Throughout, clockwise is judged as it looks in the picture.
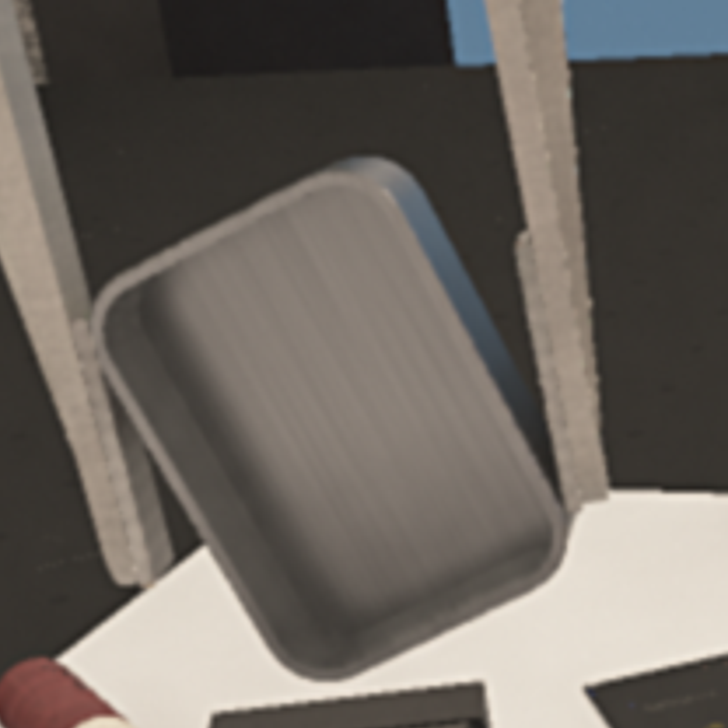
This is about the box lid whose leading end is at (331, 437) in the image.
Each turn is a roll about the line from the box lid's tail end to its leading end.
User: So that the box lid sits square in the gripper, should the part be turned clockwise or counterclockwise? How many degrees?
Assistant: clockwise, 17 deg
